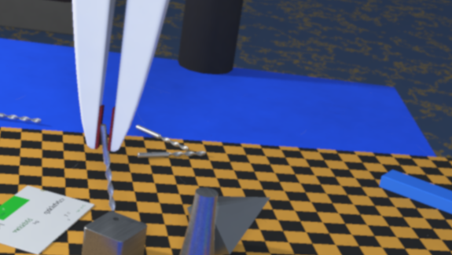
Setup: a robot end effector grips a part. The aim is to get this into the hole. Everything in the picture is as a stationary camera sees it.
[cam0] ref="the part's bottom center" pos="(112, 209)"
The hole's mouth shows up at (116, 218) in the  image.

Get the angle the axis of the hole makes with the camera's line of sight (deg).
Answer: 63°
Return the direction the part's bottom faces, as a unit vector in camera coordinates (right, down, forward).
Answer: [0.08, 0.92, 0.38]
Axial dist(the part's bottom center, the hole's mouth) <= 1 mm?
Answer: no
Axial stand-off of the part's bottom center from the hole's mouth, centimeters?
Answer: 0.53 cm
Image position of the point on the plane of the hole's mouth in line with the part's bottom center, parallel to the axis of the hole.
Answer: (111, 216)
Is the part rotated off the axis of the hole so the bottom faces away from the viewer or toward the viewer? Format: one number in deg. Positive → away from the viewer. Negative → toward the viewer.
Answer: -1
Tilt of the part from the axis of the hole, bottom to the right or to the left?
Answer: right
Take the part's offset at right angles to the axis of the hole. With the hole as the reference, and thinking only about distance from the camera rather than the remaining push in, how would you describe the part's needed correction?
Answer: Closer to the camera
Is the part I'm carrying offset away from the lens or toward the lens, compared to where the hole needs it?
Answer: It's offset away from the lens.
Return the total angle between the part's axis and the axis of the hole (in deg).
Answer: 12°
